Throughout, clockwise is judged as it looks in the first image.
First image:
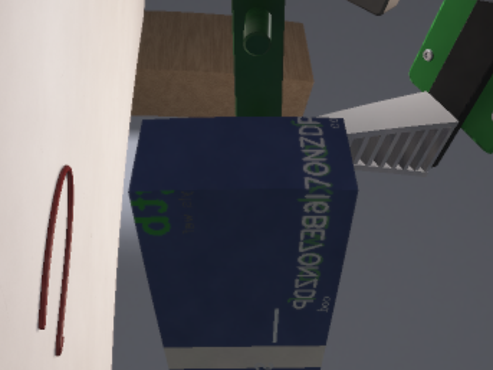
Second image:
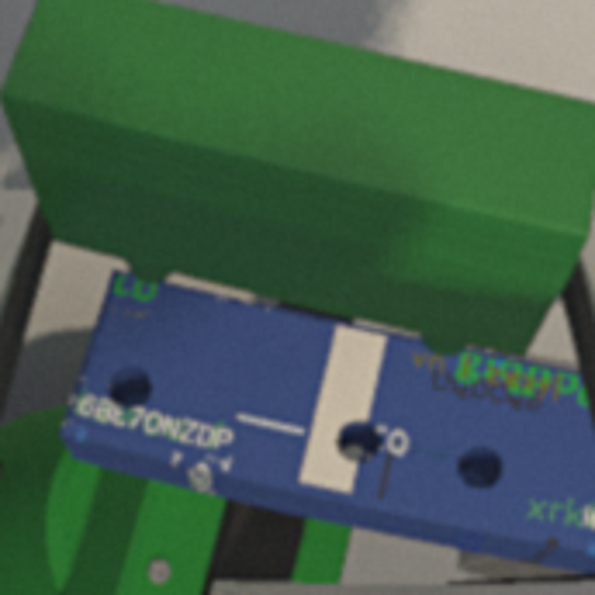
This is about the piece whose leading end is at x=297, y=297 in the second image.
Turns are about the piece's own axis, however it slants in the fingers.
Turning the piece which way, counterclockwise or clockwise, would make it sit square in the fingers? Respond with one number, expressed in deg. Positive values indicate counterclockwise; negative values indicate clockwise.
-14

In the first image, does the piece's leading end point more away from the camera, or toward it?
Toward

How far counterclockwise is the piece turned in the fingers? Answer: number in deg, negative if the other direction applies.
14
